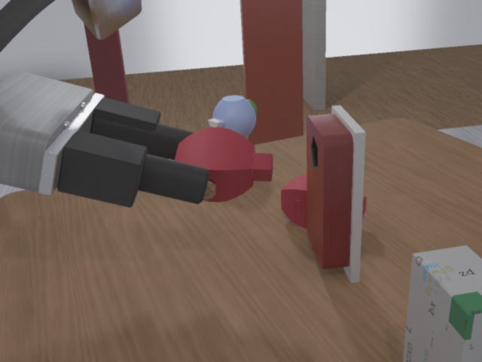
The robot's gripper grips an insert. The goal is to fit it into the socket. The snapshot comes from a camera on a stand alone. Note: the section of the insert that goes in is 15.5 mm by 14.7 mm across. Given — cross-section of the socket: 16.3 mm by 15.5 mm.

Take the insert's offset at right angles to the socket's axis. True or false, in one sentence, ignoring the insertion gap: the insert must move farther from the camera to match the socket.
False, it must not move farther from the camera.

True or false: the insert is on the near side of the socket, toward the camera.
False

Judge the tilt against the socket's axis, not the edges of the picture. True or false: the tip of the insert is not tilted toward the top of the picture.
True

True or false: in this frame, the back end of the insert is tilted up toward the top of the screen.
True

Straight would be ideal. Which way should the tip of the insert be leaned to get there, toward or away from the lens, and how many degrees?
Away from the lens, 10.1°

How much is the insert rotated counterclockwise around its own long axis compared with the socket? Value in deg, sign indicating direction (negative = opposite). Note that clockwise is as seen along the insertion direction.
-25.1
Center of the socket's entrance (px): [314, 153]
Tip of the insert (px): [272, 166]
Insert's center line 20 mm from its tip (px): [235, 165]
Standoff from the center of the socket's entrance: 20.6 mm
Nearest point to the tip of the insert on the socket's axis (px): [275, 156]
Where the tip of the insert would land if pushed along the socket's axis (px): [309, 163]
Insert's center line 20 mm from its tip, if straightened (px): [235, 169]
